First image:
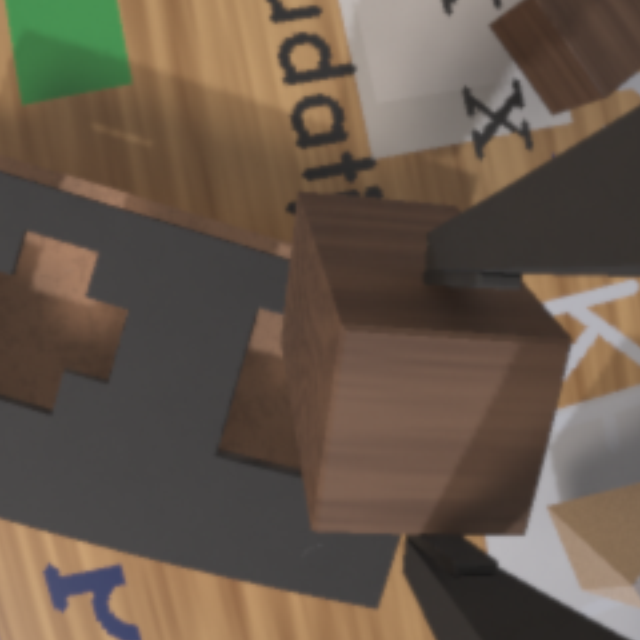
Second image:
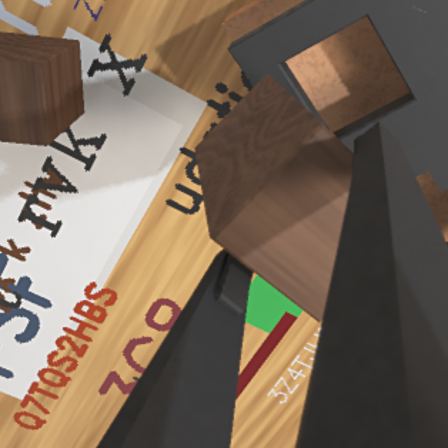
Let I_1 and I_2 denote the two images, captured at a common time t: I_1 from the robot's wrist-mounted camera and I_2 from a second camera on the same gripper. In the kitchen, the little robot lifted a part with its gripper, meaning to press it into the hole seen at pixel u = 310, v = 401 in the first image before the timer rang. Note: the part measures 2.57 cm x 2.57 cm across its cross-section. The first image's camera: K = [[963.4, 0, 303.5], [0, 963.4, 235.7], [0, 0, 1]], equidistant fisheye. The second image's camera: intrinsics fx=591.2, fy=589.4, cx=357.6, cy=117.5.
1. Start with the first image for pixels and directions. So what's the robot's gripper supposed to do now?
Swing the part's back end 6° right and 19° toward the top of the picture, pivoting on its tip. Twist it 13° clockwise, as seen from its back end. Shift the part 6.6 mm left and 22.6 mm toward the bottom of the picture. Then slide it straight in.

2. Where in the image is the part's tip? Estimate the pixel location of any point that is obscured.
(367, 273)

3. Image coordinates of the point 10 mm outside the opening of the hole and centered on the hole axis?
(322, 409)

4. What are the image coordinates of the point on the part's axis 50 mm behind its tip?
(430, 415)

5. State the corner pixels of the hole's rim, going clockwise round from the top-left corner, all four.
(259, 308), (400, 348), (359, 489), (217, 454)

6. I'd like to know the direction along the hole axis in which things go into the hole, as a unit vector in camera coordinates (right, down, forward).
[-0.20, 0.03, 0.98]

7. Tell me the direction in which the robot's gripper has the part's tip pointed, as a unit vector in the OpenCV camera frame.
[-0.09, -0.29, 0.95]

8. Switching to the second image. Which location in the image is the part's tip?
(267, 143)

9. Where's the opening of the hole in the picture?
(347, 82)

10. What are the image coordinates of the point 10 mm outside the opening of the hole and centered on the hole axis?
(347, 95)

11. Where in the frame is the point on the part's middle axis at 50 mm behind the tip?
(312, 214)

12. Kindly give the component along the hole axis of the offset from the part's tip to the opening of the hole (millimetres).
13.6 mm

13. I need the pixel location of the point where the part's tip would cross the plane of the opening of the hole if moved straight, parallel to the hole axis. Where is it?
(274, 122)

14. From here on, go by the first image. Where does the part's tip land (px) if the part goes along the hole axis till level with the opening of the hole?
(346, 272)
